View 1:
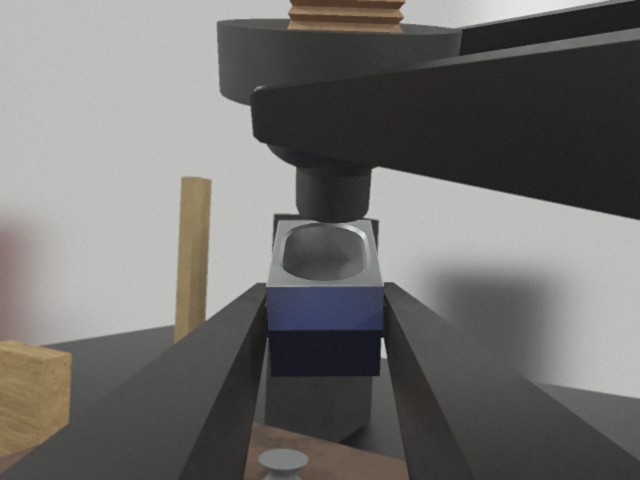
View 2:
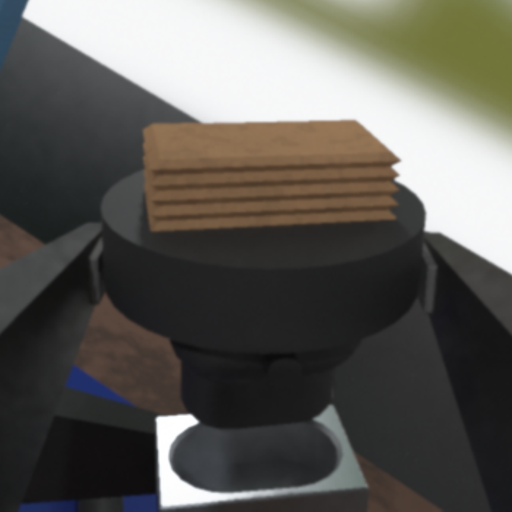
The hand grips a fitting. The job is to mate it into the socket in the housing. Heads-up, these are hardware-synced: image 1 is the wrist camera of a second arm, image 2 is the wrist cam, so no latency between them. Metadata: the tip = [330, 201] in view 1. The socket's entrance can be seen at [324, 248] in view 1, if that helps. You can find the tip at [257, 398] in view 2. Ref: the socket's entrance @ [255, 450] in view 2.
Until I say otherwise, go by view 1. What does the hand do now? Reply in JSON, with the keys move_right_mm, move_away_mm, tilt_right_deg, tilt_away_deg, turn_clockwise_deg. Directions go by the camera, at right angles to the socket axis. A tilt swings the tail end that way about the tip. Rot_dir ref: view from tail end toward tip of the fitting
{"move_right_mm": -1.7, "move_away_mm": 0.1, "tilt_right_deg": -2, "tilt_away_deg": 0, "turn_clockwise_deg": 2}
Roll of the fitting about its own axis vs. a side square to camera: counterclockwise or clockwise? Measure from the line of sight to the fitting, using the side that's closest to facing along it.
Counterclockwise
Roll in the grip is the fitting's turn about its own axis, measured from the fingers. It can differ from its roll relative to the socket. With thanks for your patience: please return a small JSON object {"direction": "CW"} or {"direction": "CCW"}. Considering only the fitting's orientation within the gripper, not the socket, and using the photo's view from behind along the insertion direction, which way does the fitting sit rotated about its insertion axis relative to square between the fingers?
{"direction": "CCW"}
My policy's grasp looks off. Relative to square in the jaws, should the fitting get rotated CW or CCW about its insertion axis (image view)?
CW
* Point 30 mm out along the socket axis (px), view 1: [323, 137]
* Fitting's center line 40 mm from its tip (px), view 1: [338, 35]
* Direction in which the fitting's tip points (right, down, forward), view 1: [-0.03, 0.91, 0.42]
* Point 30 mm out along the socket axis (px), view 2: [259, 318]
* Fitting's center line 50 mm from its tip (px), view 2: [266, 159]
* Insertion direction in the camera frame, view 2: [-0.03, 0.96, 0.29]
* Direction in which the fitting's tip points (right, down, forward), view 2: [-0.03, 0.95, 0.32]
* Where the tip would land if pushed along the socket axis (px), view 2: [256, 455]
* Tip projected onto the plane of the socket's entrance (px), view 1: [330, 248]
